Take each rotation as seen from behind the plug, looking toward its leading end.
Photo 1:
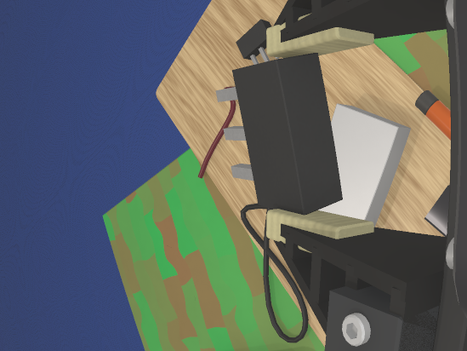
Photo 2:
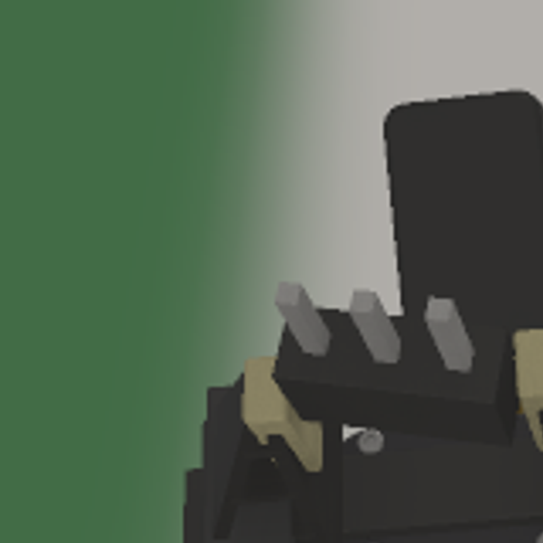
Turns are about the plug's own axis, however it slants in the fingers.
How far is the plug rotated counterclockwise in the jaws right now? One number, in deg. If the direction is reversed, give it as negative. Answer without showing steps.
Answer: +13
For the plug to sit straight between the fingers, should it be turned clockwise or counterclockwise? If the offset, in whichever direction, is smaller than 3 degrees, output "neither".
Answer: Clockwise
